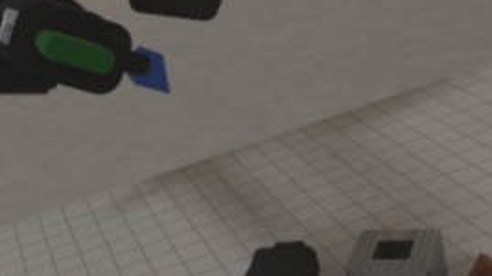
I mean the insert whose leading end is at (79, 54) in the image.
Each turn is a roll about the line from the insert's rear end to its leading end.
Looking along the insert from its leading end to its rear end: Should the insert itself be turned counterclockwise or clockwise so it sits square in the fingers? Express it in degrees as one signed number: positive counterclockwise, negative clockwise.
15
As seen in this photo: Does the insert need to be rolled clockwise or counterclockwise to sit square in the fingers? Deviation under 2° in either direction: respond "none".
Counterclockwise
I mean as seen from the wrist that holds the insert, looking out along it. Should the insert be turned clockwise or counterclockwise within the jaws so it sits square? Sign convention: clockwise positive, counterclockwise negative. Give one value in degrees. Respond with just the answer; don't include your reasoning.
15
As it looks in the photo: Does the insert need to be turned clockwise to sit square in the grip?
No
